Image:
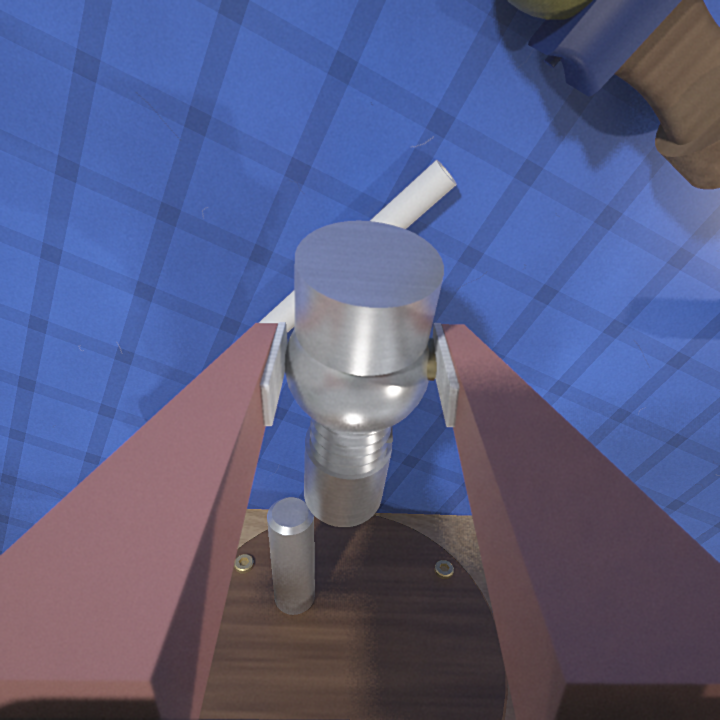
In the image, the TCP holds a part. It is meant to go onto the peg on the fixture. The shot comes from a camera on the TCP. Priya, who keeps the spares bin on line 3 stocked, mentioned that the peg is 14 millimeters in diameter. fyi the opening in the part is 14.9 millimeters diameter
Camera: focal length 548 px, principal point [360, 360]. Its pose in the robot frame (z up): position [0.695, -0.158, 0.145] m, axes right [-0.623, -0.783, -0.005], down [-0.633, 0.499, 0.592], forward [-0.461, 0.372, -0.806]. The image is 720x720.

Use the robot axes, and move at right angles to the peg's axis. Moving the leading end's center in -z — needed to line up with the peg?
no
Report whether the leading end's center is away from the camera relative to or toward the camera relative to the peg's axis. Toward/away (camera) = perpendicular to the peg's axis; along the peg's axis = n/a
away
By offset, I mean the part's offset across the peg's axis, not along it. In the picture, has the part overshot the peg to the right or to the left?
It has overshot to the right.
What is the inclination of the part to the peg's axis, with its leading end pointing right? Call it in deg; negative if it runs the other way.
-2
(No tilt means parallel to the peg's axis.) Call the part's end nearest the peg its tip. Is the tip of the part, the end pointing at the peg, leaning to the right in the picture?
No
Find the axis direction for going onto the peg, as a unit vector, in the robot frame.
[-0.76, 0.65, 0.00]
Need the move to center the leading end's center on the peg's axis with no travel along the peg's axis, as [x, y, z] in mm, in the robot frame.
[10.2, 11.7, 4.0]
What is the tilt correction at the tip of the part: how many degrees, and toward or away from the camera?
9° toward the camera
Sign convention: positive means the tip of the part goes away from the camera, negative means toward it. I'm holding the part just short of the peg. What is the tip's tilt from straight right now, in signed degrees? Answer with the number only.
9
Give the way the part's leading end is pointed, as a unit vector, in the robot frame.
[-0.72, 0.68, -0.15]
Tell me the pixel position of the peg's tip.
[290, 512]
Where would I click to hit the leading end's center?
[343, 491]
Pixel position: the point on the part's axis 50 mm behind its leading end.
[356, 377]
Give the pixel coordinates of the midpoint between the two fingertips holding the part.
[359, 339]
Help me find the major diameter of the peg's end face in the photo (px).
37 px
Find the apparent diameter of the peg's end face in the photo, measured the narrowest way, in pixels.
29 px
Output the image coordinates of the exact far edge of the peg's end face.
[290, 497]
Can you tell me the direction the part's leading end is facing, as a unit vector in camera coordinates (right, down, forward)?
[-0.08, 0.71, 0.70]
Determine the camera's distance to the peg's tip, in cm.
17.1 cm
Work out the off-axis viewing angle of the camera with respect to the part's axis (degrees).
32°
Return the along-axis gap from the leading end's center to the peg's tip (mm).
5.1 mm
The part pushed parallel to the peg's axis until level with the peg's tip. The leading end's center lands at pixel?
[342, 502]
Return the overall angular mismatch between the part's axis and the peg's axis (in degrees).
9°
